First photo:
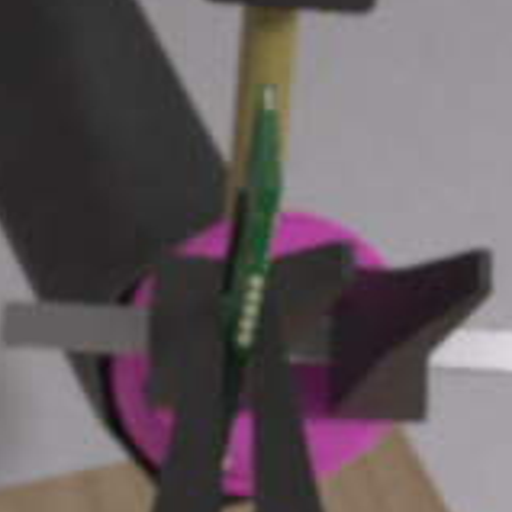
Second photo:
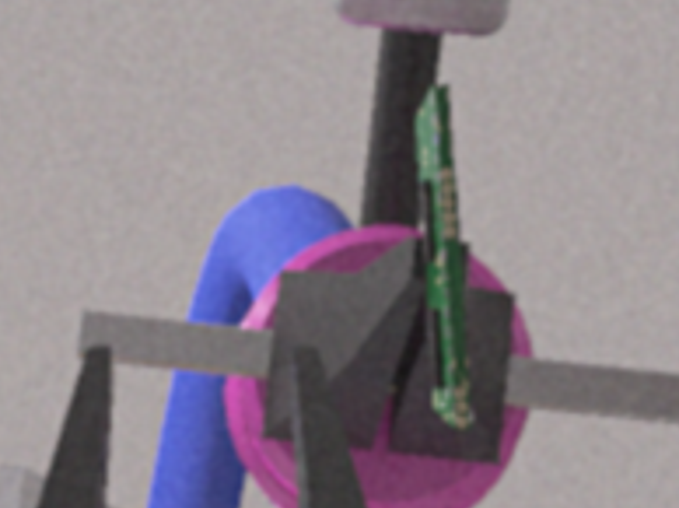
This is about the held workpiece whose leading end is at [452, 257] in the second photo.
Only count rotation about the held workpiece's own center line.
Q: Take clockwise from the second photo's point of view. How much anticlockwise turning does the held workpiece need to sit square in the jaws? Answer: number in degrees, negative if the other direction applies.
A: -10

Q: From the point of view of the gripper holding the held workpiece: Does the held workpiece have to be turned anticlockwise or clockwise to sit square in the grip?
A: Anticlockwise

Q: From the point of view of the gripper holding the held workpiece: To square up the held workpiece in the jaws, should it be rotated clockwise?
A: No
